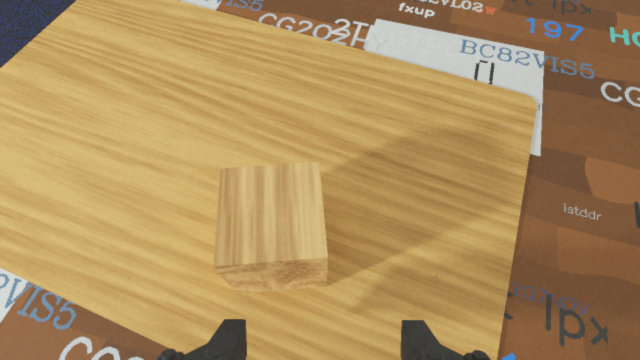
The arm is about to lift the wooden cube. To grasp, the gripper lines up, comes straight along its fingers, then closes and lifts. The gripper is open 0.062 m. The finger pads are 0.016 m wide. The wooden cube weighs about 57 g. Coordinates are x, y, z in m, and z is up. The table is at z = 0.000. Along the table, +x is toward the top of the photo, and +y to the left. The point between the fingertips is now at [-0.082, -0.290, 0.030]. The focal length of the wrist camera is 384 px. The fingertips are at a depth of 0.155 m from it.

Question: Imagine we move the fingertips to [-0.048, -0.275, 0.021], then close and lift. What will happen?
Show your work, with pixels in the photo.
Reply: Open fingertips: [223, 263] and [356, 264]
Their height above the table: 0.021 m
Way in: clear.
The fingers overlap it by 0.023 m from their tips.
Width at the pads: 0.046 m
Once gripped, the pads press on it head-on.
Weight: about 57 g
Center of mass: [275, 230]
The pads can hold that.
Answer: It's held firmly, and lifts cleanly.
